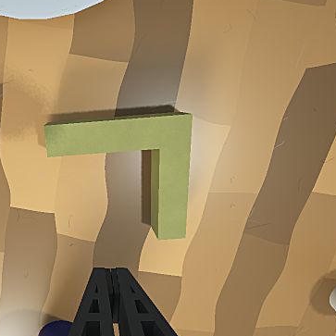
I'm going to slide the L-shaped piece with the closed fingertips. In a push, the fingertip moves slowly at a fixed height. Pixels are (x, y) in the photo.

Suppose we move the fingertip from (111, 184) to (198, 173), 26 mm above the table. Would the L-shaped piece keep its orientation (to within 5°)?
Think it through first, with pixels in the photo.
In the photo, it goes mostly right.
The center of mass is at (138, 158).
The push's line passes below the center of mass.
Pushing right, below the center of mass, turns it counterclockwise.
Answer: No
